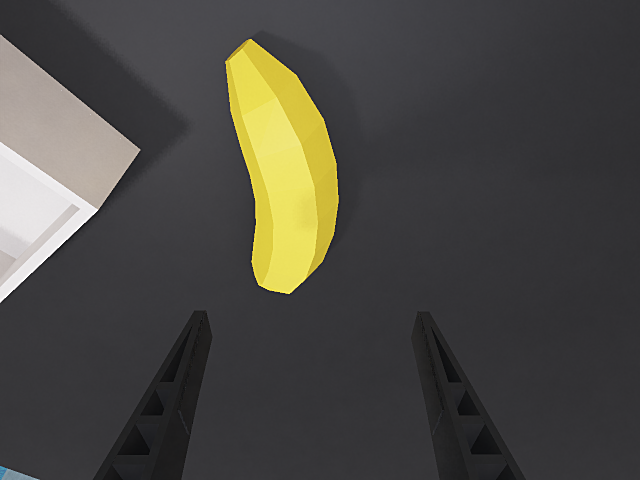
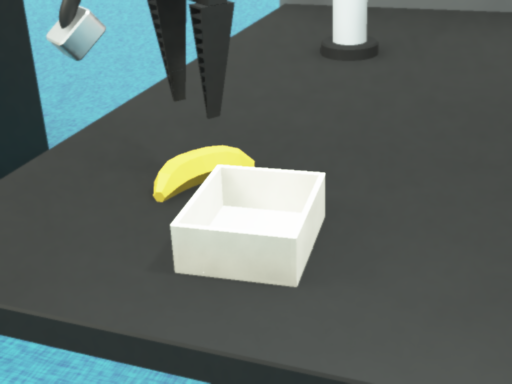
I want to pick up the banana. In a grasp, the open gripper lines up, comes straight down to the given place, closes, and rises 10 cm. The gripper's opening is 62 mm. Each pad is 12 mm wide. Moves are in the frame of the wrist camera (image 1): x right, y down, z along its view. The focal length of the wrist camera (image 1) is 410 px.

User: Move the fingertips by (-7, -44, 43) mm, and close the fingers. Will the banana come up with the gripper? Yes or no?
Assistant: Yes

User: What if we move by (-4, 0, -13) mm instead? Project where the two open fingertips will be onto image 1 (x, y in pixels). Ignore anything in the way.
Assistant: (180, 334) and (408, 335)

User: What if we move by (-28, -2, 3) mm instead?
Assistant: (122, 315) and (322, 316)

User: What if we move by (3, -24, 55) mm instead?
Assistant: (249, 243) and (391, 244)

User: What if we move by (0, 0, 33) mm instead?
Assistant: (232, 306) and (394, 307)
